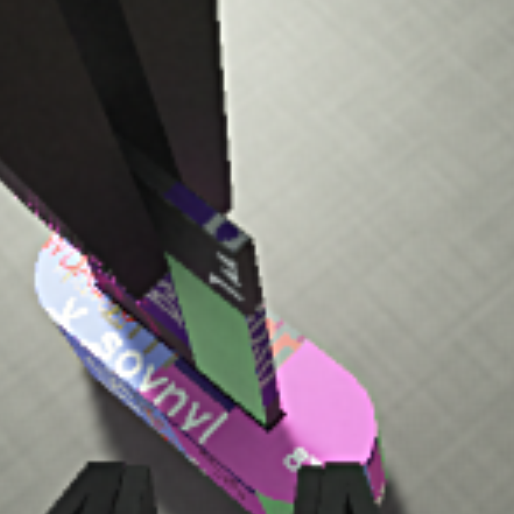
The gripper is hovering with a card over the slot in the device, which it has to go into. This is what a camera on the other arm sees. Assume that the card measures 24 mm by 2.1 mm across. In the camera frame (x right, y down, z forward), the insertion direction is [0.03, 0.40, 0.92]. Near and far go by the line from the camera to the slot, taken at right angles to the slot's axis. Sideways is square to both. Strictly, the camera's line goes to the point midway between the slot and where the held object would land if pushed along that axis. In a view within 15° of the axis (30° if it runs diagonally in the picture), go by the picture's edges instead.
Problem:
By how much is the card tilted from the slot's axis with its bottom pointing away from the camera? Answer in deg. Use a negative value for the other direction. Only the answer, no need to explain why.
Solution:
-2
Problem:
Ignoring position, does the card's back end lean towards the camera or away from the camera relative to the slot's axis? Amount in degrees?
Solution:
Away, 2 degrees
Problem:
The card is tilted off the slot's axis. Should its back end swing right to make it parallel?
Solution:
No
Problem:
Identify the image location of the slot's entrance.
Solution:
x=187, y=348
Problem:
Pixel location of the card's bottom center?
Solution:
x=186, y=346
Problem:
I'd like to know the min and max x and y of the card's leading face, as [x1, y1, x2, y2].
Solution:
[95, 269, 282, 427]
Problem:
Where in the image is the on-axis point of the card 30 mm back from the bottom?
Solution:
x=137, y=172
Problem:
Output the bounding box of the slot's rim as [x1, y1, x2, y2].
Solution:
[93, 267, 287, 433]
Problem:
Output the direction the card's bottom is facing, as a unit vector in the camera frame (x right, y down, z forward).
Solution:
[-0.03, 0.46, 0.88]
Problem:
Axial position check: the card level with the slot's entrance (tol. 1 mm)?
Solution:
Yes
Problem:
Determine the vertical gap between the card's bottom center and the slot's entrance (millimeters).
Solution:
0.2 mm
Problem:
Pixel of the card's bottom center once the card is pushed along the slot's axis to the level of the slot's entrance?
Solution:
x=187, y=347
